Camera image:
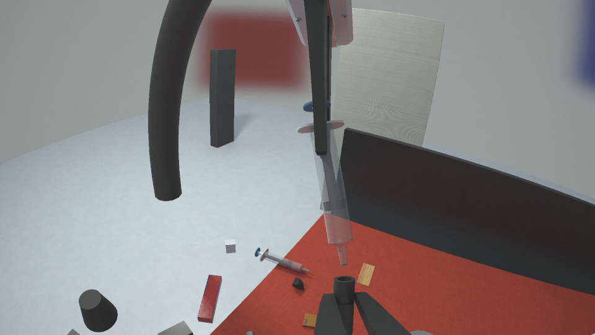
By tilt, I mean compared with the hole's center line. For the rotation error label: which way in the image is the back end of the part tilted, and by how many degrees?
Left, 9.3°
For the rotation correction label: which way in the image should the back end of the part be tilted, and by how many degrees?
Right, 9.3°
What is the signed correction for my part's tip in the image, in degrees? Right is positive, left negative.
-9.3°
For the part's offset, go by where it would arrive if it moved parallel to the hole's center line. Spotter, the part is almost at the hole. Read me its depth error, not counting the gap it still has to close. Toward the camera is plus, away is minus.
-6 mm
